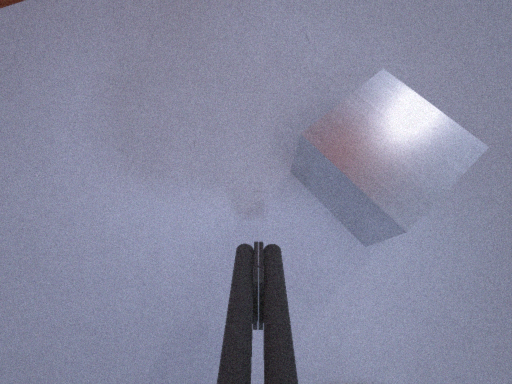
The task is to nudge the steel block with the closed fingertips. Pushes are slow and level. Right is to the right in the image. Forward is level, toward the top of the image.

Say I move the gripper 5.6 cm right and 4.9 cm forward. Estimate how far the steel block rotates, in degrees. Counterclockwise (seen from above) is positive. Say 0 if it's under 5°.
0

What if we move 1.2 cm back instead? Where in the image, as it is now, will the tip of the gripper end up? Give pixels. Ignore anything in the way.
(257, 296)

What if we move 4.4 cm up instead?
(258, 249)

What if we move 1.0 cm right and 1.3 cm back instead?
(284, 297)

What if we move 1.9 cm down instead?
(258, 266)

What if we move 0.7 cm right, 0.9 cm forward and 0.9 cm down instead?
(273, 244)
